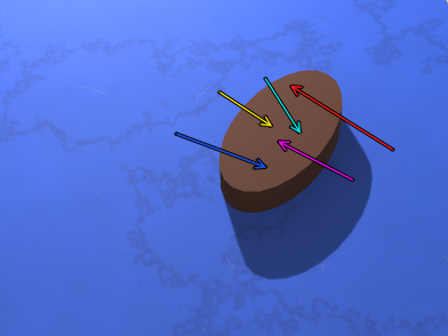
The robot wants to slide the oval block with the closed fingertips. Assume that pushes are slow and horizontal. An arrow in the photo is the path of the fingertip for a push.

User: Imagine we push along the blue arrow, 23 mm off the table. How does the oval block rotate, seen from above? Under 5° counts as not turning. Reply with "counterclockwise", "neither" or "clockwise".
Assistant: counterclockwise
